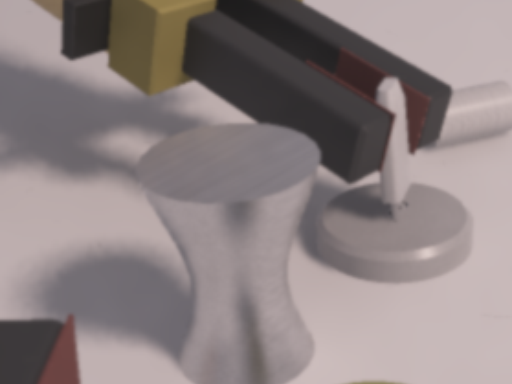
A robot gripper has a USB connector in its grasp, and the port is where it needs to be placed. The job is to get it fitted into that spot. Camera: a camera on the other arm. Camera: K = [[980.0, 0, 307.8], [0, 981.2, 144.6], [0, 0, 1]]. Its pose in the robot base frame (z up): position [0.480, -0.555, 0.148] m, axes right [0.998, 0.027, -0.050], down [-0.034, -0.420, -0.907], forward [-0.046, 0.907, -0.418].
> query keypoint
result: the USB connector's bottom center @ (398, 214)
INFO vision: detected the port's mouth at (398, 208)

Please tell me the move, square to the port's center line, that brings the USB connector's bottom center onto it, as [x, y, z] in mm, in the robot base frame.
[0.1, 3.7, 0.0]
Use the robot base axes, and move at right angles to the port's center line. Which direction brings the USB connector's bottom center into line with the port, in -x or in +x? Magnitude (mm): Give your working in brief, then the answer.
Move right ≈ -0.1 mm, along [1.00, -0.05, 0.00]
Move away from the camera ≈ 3.7 mm, along [0.05, 1.00, 0.00]
x: -0.1 × 1.0 + 3.7 × 0.05 = 0.1 mm
So: +x, 0.1 mm
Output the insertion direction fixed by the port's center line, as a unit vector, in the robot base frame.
[0.00, 0.00, -1.00]
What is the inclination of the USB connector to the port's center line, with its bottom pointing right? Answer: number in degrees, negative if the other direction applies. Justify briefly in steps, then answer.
Bottom at (398, 214)
30 mm back along its center line: (390, 120)
If it were straight, that would be at (397, 119)
The difference has a component of 6.6 px left
At about 3.62 px/mm, that's 6.6 / 3.62 = 1.8 mm
Its back end leans asin(1.8 / 30) = 3° that way, so its bottom points right
So: 3
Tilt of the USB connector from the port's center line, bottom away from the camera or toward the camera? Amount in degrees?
away, 1°
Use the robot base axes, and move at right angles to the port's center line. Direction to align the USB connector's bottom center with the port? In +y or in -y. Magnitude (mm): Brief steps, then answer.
Move right ≈ -0.1 mm, along [1.00, -0.05, 0.00]
Move away from the camera ≈ 3.7 mm, along [0.05, 1.00, 0.00]
y: -0.1 × -0.05 + 3.7 × 1.0 = 3.7 mm
So: +y, 3.7 mm
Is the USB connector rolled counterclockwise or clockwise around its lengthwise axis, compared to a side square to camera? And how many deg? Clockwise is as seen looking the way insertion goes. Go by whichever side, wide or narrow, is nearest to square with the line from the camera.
Can't tell exactly from this view: probably between 27° clockwise and 3° counterclockwise. I'd look again from closer, or from another side.
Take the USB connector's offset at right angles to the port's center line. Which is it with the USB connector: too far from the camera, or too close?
Too close to the camera, 3.7 mm.
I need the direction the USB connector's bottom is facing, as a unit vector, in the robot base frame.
[0.06, 0.02, -1.00]
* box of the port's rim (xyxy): [388, 202, 407, 215]
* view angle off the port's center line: 61°
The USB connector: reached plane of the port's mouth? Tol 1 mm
yes
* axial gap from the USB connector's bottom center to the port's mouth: 0.3 mm
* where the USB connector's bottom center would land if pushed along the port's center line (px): (398, 215)
